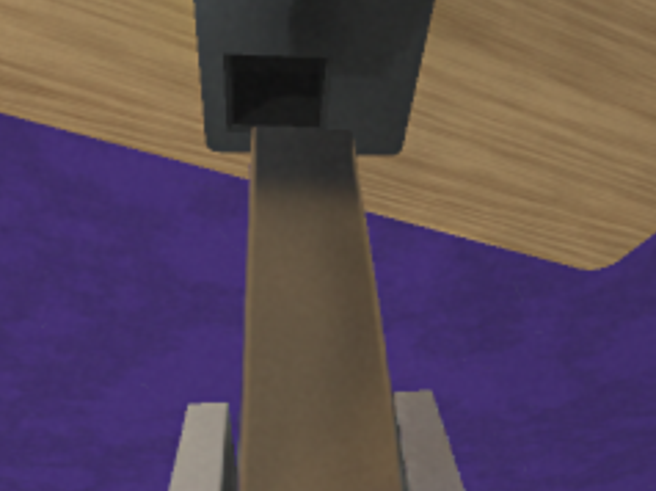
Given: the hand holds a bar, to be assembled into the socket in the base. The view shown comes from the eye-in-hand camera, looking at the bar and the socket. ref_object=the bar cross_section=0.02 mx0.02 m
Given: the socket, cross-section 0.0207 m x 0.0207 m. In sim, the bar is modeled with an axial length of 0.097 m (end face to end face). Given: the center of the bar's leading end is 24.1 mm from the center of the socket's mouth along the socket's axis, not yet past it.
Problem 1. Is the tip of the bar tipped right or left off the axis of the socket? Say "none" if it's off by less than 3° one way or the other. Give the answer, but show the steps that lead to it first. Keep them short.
Tip at (300, 170)
50 mm back along its center line: (308, 355)
If it were straight, that would be at (305, 398)
The difference has a component of 3.1 px right
At about 6.33 px/mm, that's 3.1 / 6.33 = 0.5 mm
Its back end leans asin(0.5 / 50) = 1° that way, so its tip points left
So: none
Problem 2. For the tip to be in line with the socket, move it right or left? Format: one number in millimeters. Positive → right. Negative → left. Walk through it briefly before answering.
Tip at (300, 170), socket at (277, 96)
Gap along the axis ≈ 24.1 mm
Pushed straight in, it lands at (298, 89)
Its miss has a component of 20.9 px right
Scale that way ≈ 4.48 px/mm
Offset = 20.9 / 4.48 = 4.7 mm
So: -4.7
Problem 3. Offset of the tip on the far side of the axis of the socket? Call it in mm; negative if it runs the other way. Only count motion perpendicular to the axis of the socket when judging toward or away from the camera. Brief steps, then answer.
Tip at (300, 170), socket at (277, 96)
Gap along the axis ≈ 24.1 mm
Pushed straight in, it lands at (298, 89)
Its miss has a component of 7.3 px to the near side
Scale that way ≈ 3.37 px/mm
Offset = 7.3 / 3.37 = 2.2 mm
So: -2.2
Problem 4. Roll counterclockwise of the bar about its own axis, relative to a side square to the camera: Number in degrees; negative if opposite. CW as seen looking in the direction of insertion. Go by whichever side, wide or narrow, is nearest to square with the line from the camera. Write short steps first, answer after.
Across its tip, its midline runs from (250, 168) to (348, 172)
Square to the camera, that would run from (250, 172) to (349, 168)
So it's rolled about 6° clockwise
So: -6
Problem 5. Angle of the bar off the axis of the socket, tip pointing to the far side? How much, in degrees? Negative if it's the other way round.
14
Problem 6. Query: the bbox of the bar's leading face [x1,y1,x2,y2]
[249, 125, 353, 211]
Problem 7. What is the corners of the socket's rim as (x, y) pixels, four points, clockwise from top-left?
(229, 58), (326, 62), (320, 130), (232, 128)
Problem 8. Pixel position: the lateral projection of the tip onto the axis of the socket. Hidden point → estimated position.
(277, 177)
